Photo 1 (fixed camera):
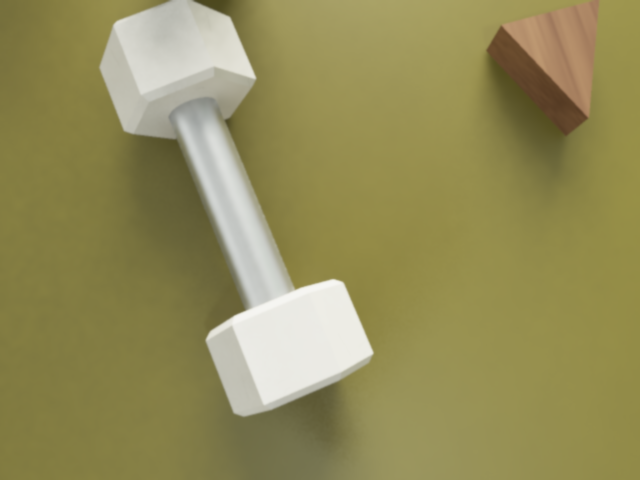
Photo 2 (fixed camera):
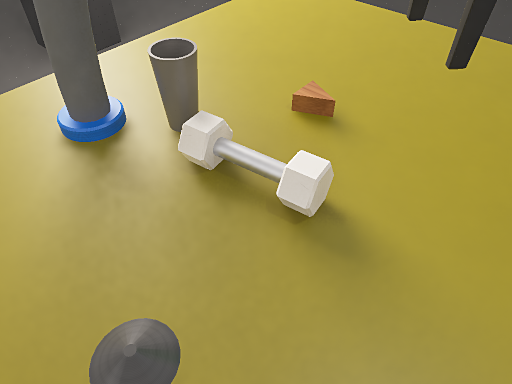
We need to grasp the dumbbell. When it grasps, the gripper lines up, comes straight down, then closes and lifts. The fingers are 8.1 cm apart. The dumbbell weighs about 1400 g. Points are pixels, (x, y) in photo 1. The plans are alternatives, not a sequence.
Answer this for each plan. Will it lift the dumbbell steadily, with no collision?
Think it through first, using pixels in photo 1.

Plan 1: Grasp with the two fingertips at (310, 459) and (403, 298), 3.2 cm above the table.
Way in: clear.
The fingers overlap it by 1.9 cm from their tips.
They meet a corner or a slope.
That's too steep for friction to hold.
Answer: No.

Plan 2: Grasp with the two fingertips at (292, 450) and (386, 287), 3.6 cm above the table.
Way in: clear.
The fingers overlap it by 2.2 cm from their tips.
They meet a corner or a slope.
That's too steep for friction to hold.
Answer: No.
